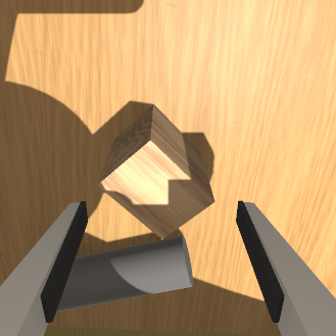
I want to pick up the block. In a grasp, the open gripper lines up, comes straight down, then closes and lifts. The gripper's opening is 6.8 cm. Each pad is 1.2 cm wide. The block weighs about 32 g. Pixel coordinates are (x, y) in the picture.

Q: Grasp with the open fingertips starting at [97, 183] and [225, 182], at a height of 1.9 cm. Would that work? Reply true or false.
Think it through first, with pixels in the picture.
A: Way in: clear.
The fingers overlap it by 2.4 cm from their tips.
They meet a corner or a slope.
That's too steep for friction to hold.
Answer: false
